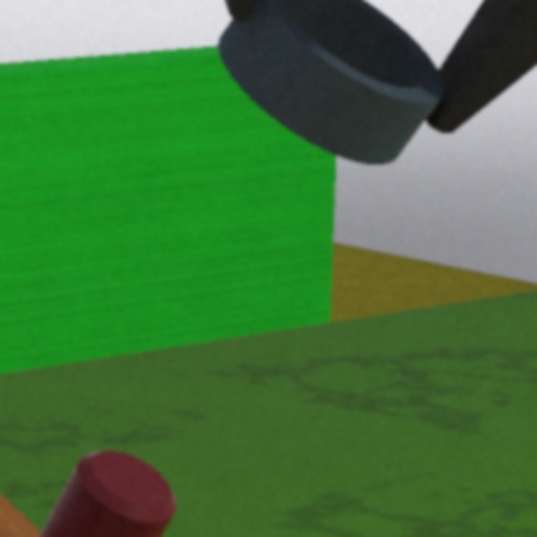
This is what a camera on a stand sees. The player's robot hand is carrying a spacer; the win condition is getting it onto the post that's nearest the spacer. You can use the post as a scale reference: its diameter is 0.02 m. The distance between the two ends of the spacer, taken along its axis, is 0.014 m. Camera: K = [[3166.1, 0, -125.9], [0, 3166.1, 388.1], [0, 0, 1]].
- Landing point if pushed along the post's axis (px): (108, 468)
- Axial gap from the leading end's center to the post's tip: 82 mm
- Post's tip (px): (131, 478)
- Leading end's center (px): (308, 96)
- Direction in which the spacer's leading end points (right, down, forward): [-0.48, 0.73, 0.49]
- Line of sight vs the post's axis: 60.3 deg

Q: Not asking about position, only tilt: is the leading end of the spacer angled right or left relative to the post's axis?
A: Left

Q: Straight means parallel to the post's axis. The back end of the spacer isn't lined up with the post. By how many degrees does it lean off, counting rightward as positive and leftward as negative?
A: +6.5°
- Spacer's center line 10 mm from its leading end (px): (341, 50)
